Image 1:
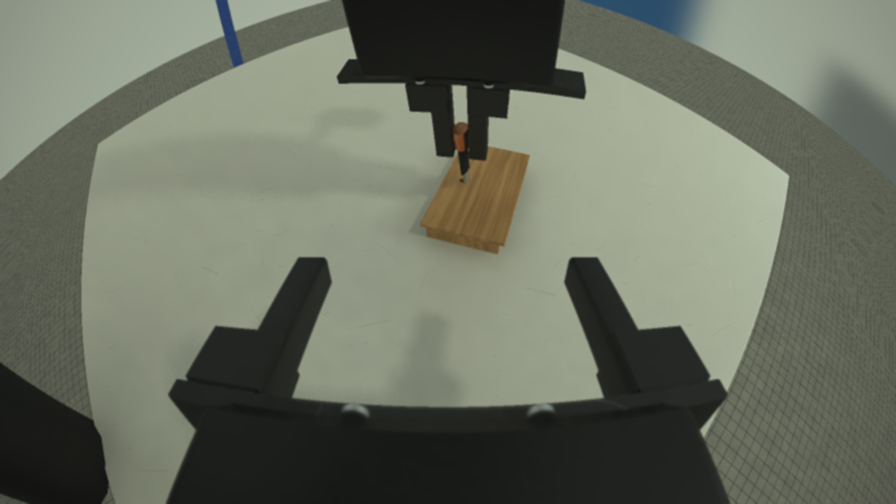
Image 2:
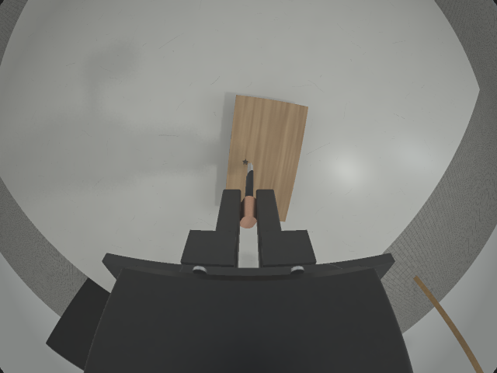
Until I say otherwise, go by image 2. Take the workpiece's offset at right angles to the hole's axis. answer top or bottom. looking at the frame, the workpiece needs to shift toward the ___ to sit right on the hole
top

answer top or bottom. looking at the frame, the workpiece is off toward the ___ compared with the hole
bottom

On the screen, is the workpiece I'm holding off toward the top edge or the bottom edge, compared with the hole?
bottom

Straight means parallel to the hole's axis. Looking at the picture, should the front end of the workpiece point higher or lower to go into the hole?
lower

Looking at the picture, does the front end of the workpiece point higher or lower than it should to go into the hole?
higher

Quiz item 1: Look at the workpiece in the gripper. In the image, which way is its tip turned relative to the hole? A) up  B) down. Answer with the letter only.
A

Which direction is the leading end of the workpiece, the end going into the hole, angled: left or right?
right

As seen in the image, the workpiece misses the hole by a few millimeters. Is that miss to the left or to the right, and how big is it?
To the right, 4 mm

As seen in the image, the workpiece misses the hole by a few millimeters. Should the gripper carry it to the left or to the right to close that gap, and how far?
To the left, 4 mm
